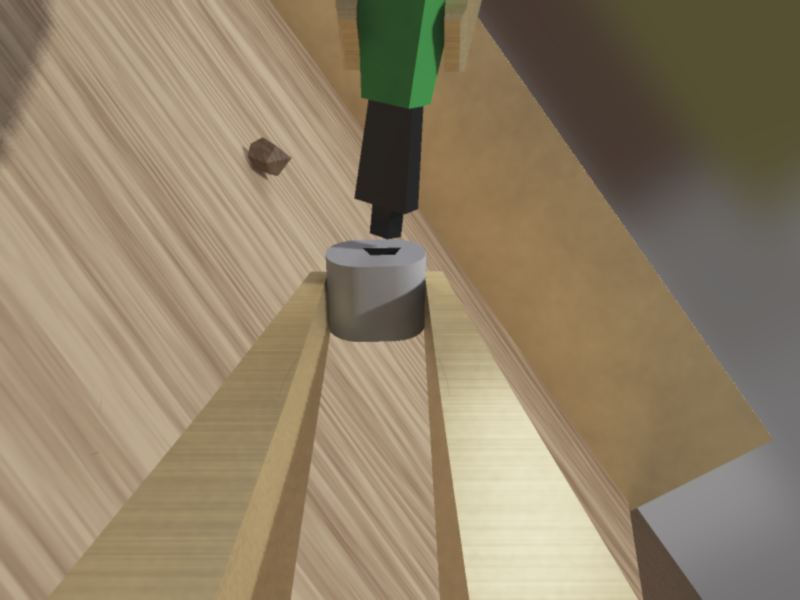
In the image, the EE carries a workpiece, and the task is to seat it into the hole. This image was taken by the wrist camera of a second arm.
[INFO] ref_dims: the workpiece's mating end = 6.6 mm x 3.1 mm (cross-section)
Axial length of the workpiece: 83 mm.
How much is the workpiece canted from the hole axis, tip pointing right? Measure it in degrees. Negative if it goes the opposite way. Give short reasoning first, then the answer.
Tip at (382, 234)
30 mm back along its center line: (398, 76)
If it were straight, that would be at (381, 76)
The difference has a component of 17.2 px right
At about 5.62 px/mm, that's 17.2 / 5.62 = 3.1 mm
Its back end leans asin(3.1 / 30) = 6° that way, so its tip points left
Answer: -6

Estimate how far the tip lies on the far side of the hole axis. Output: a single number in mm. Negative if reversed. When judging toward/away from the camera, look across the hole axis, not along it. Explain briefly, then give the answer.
Tip at (382, 234), hole at (382, 251)
Gap along the axis ≈ 2.5 mm
Pushed straight in, it lands at (383, 246)
Its miss has a component of 4.5 px away from the camera
Scale that way ≈ 1.87 px/mm
Offset = 4.5 / 1.87 = 2.4 mm
Answer: 2.4

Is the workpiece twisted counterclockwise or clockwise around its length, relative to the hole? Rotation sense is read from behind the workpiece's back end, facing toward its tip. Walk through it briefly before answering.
Across its tip, its midline runs from (369, 230) to (396, 239)
Matched to the hole, that would run from (366, 233) to (398, 236)
So it's rolled about 37° clockwise
Answer: clockwise

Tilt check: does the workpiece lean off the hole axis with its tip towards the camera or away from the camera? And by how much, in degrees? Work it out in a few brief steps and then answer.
Tip at (382, 234)
30 mm back along its center line: (398, 76)
If it were straight, that would be at (381, 76)
The difference has a component of 0.0 px away from the camera
At about 0.79 px/mm, that's 0.0 / 0.79 = 0.0 mm
Its back end leans asin(0.0 / 30) = 0° that way
Answer: 0°
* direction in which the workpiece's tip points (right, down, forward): [-0.10, 0.90, 0.43]
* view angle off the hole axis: 68°
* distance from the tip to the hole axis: 2.4 mm
